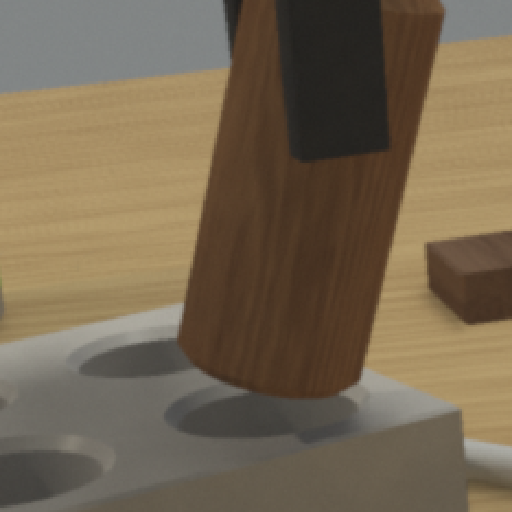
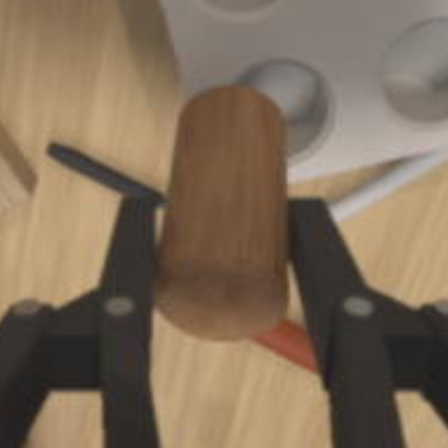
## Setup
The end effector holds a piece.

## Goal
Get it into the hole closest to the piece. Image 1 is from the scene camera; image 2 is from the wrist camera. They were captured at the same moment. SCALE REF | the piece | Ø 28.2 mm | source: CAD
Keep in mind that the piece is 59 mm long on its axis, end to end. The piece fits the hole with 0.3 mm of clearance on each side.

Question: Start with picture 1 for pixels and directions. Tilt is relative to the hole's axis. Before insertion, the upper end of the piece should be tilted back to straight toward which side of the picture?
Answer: Left

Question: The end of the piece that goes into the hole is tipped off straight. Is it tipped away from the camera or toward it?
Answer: away

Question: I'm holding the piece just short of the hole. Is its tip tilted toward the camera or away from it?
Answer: Away from the camera.

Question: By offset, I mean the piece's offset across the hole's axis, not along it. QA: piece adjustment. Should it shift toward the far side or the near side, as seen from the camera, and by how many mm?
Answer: Far side, 13.1 mm

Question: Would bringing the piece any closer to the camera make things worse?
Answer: Yes

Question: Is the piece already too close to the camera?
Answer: Yes

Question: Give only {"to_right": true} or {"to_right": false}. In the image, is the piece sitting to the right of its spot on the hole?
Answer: {"to_right": true}

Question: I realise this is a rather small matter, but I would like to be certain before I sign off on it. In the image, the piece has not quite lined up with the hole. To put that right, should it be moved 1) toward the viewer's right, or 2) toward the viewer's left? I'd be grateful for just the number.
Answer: 2

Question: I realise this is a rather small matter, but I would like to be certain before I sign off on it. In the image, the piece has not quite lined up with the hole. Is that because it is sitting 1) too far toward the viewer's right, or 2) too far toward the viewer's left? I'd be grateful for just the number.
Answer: 1
